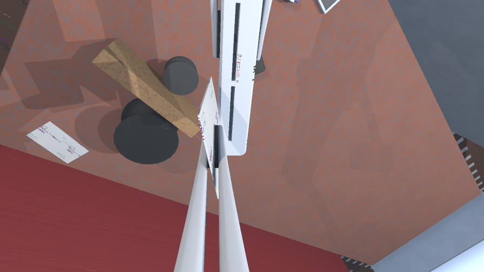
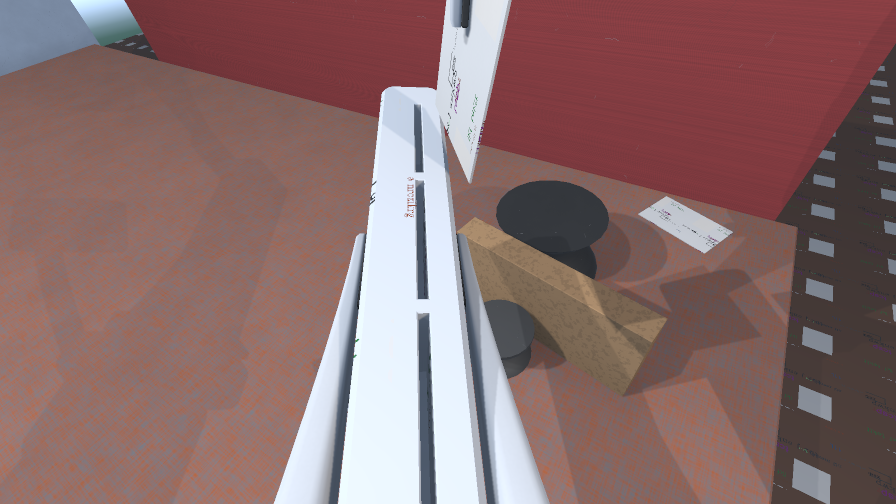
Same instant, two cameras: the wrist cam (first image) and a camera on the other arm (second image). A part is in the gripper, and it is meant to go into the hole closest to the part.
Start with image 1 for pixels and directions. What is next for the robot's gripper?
Swing the part's rear end 3° right and 5° to the far side, pivoting on its tip. Turn it 12° clockwise, as seen from its rear end. Move the part 12.2 mm right and 11.4 mm to the far side. Then guide it straight in.

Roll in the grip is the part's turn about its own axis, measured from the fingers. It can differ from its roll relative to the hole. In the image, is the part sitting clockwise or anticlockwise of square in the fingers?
anticlockwise
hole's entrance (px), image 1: x=231, y=115
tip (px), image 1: x=216, y=106
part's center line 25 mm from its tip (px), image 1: x=215, y=117
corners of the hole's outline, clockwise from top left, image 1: x=231, y=86, x=234, y=86, x=231, y=141, x=228, y=141
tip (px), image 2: x=451, y=140
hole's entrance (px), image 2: x=418, y=134
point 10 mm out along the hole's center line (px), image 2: x=418, y=112
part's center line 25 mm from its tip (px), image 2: x=460, y=82
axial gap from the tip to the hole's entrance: 3.2 mm
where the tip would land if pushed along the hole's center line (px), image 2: x=450, y=147
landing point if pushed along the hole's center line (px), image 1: x=216, y=105
